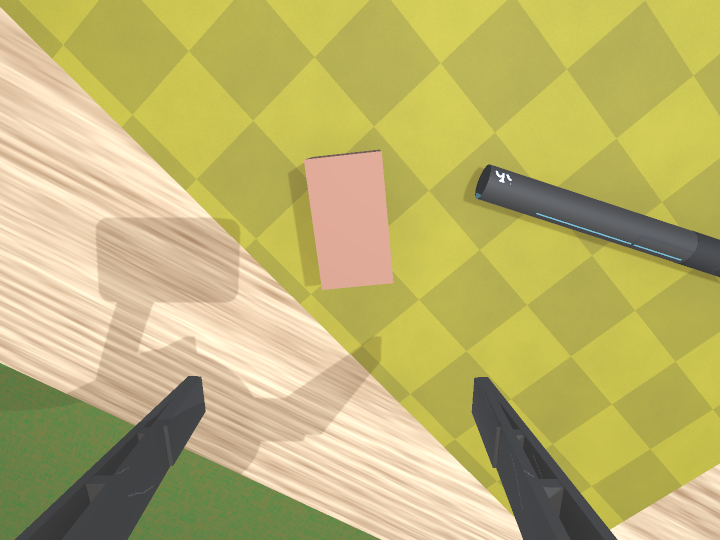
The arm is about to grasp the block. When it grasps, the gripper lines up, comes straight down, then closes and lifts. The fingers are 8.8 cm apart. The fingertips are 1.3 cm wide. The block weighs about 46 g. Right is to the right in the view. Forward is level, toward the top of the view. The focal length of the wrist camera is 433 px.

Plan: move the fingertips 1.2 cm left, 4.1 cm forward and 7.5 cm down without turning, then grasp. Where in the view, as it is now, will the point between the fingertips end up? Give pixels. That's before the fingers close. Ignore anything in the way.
[320, 225]

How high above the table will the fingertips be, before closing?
0.9 cm

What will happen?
It's held firmly, and lifts cleanly.
